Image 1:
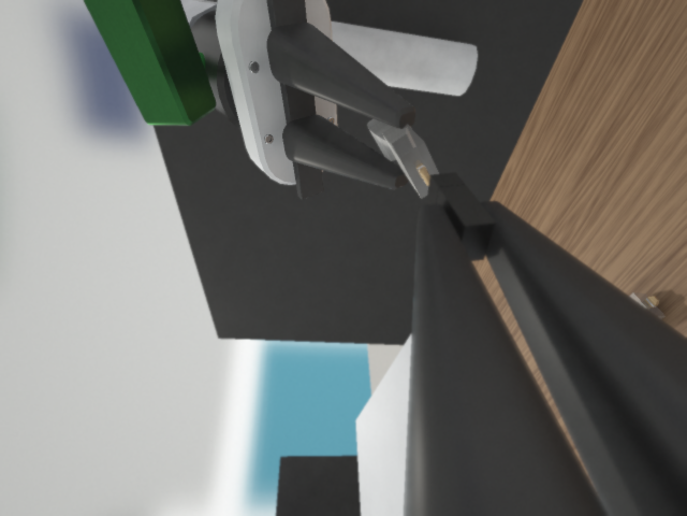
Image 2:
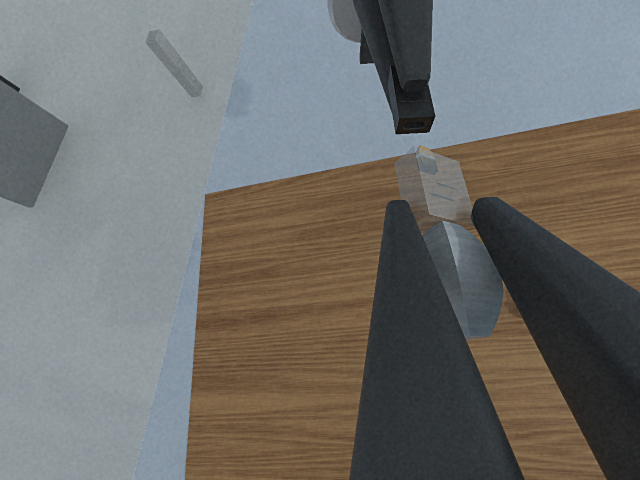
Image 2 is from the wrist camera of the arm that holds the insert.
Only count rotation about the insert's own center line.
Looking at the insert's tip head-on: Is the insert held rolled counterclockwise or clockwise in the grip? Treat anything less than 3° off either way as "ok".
counterclockwise
